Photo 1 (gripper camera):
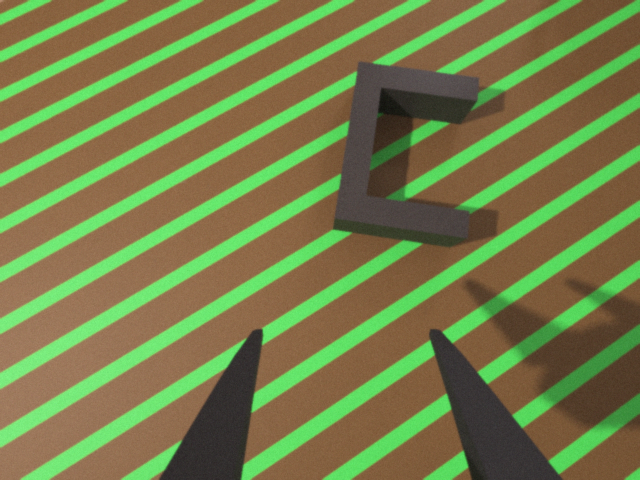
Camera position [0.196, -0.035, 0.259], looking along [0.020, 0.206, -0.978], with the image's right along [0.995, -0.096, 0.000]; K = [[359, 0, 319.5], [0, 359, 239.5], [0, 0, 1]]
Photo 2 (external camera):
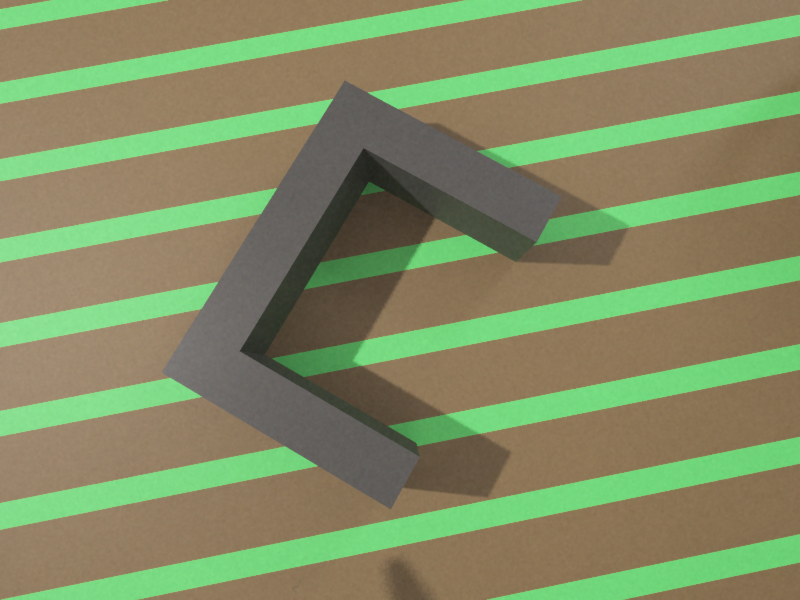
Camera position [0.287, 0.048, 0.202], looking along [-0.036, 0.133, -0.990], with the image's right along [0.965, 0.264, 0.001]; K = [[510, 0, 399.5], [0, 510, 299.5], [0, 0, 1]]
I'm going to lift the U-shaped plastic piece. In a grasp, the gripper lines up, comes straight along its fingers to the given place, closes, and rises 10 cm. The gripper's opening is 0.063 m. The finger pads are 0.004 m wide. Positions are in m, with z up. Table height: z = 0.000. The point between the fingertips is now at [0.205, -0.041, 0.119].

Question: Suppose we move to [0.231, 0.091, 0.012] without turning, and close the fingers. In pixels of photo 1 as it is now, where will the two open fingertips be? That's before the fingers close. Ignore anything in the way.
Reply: [308, 140] and [392, 140]

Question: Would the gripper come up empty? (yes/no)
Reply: no

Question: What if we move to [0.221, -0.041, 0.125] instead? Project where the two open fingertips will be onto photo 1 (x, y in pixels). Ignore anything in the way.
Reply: [303, 328] and [476, 328]

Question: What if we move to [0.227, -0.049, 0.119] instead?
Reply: [321, 347] and [489, 347]

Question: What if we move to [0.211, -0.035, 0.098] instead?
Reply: [281, 314] and [424, 314]

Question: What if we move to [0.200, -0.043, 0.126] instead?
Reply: [244, 339] and [420, 338]

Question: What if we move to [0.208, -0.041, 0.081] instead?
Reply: [280, 328] and [410, 327]

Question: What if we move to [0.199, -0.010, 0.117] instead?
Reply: [241, 252] and [398, 252]

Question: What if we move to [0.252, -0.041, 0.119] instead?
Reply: [384, 320] and [549, 319]
